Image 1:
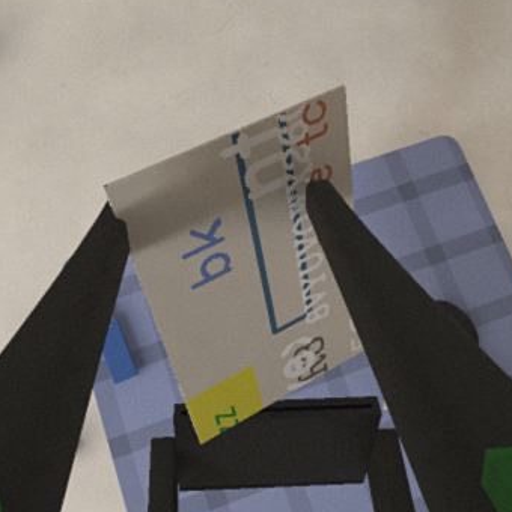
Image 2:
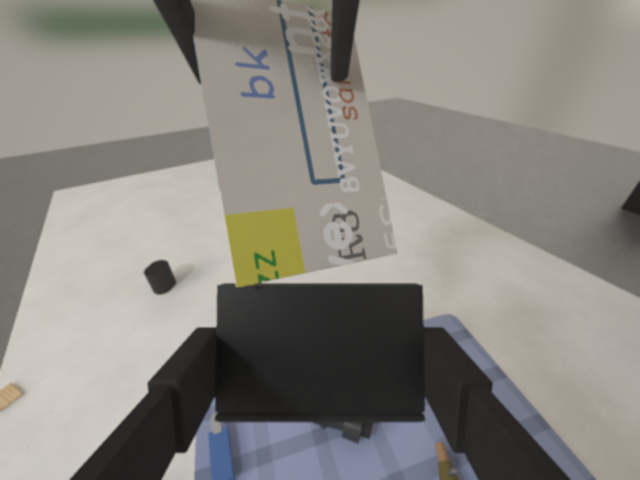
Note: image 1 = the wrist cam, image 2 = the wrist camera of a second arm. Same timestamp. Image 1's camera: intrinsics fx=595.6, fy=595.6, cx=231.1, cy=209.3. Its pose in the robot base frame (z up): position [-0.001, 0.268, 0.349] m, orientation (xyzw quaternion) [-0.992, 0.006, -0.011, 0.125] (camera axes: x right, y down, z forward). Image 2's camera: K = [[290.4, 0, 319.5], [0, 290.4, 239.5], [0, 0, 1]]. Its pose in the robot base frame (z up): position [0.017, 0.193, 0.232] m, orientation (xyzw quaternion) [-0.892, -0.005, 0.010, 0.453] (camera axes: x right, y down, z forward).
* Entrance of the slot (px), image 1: (277, 408)
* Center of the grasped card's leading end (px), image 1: (285, 394)
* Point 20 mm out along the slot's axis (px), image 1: (281, 363)
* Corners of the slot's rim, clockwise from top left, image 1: (185, 410), (367, 403), (369, 407), (185, 414)
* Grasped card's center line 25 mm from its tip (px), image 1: (273, 336)
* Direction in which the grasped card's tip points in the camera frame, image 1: [0.18, 0.78, 0.59]
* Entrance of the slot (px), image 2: (320, 284)
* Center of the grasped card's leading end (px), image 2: (327, 268)
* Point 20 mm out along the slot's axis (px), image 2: (320, 217)
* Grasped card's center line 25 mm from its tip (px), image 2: (312, 188)
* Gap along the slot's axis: 4.5 mm
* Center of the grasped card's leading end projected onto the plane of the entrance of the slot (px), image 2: (327, 283)
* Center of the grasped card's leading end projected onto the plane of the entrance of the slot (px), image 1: (284, 404)
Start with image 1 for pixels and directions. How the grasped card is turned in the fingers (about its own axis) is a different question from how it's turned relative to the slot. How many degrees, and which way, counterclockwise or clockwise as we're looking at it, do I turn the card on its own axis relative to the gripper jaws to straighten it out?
25 degrees clockwise
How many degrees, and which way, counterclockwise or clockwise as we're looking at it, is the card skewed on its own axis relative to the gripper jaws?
25 degrees counterclockwise
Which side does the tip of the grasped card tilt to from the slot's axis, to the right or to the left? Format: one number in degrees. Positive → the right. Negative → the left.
10
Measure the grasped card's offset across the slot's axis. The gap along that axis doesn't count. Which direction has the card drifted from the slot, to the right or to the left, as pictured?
It has drifted to the right.
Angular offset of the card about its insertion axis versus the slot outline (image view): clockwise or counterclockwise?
counterclockwise
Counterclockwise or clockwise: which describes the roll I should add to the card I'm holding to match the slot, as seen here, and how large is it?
Clockwise, 25°.
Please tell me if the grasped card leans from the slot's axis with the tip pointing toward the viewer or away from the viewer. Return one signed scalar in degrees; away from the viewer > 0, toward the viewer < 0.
2
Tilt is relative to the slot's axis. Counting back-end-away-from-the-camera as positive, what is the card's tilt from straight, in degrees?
-2 degrees
